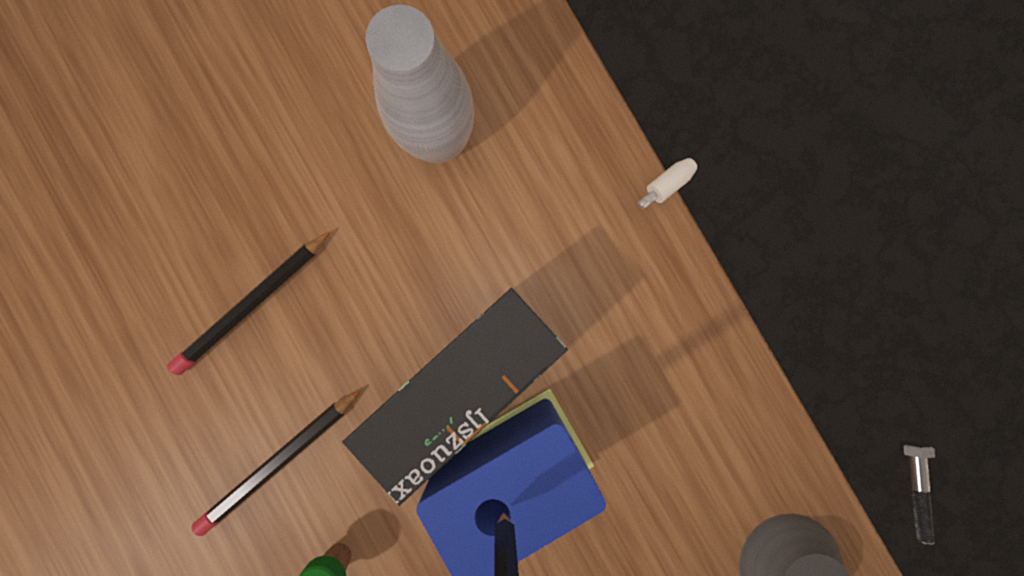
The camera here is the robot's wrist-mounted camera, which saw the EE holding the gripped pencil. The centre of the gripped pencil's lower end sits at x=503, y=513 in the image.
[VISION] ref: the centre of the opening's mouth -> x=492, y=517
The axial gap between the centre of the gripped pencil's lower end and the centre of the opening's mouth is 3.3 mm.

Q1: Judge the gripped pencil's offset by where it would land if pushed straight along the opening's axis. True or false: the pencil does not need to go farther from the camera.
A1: False
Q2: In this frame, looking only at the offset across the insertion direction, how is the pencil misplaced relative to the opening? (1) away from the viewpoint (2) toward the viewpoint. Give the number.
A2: 2
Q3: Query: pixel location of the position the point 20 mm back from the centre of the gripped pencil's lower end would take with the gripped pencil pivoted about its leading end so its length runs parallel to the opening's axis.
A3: x=503, y=540
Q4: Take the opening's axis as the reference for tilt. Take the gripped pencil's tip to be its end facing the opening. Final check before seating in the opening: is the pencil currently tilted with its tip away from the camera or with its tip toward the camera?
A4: It is tilted with its tip 2° away from the camera.
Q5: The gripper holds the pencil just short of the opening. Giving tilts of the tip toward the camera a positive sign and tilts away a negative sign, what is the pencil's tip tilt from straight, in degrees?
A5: -2°
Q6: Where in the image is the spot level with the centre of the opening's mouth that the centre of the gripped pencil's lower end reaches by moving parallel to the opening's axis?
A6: x=503, y=509
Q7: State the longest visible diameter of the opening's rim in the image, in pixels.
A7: 37
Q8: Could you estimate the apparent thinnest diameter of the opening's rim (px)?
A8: 36
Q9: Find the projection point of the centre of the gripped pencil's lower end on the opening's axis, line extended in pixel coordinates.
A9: x=492, y=521
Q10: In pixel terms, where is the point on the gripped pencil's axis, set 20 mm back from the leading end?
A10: x=504, y=537
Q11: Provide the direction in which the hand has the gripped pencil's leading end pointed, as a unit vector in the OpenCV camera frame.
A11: [-0.04, 0.08, 1.00]
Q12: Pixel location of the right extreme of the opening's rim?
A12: x=510, y=517
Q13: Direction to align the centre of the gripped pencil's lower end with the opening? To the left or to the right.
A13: Left
